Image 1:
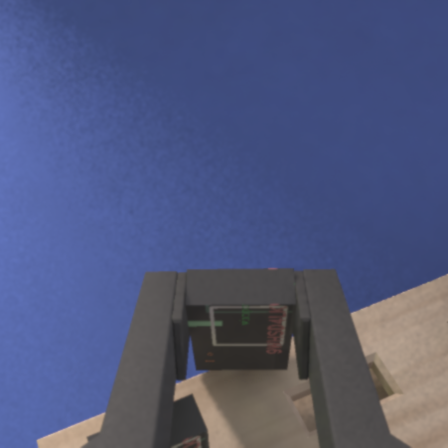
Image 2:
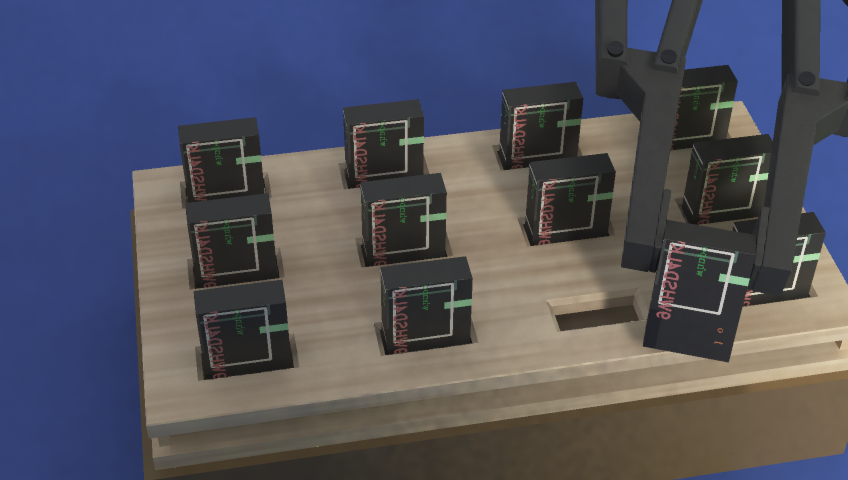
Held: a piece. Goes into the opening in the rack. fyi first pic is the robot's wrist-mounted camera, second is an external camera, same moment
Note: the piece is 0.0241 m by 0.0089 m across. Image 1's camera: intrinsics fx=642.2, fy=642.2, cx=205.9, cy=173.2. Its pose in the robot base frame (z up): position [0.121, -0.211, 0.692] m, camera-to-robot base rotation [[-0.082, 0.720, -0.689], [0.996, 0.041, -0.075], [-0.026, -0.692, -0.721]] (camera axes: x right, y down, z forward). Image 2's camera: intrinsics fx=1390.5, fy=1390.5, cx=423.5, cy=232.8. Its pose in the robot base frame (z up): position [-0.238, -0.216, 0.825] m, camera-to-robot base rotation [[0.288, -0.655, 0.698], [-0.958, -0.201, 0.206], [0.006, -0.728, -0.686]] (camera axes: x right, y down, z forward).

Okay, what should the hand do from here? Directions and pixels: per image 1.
Swing the piece's tail end 6 deg away from the viewer, pivoting on its tip. Turn it 24 deg anticlockwise, as seen from its tail end. Shift the piece 27.6 mm to the right and 4.1 mm toward the viewer. Then push it straight in.

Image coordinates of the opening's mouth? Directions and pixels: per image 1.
(343, 392)

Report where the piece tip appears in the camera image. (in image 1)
(241, 354)

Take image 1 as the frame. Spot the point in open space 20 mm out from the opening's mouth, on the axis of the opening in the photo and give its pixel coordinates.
(354, 354)

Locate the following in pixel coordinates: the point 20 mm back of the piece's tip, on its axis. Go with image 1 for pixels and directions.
(240, 322)

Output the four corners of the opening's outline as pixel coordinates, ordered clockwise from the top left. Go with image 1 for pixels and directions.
(290, 394), (374, 358), (396, 391), (309, 429)

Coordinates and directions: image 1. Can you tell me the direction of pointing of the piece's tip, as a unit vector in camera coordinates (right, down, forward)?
[0.05, 0.61, 0.79]

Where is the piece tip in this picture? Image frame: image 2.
(686, 344)

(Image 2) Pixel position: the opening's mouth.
(598, 309)

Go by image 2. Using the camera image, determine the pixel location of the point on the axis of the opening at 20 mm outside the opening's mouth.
(604, 260)

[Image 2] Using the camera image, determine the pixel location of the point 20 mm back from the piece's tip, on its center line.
(698, 290)

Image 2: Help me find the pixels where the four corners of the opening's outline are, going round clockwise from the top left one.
(552, 302), (634, 291), (645, 316), (560, 327)

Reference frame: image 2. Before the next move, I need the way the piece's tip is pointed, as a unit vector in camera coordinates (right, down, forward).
[-0.05, 0.79, 0.61]

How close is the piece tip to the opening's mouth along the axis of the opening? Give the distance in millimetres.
2.1 mm

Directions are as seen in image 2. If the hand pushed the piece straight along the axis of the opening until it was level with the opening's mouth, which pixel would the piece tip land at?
(685, 349)

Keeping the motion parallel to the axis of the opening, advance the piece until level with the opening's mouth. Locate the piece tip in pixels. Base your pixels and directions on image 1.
(241, 357)

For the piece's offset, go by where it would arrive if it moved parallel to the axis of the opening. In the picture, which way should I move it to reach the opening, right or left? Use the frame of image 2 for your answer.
left

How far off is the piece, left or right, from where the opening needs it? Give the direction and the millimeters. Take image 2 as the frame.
26.2 mm right

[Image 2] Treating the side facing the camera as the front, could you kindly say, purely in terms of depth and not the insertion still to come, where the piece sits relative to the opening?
In front of it
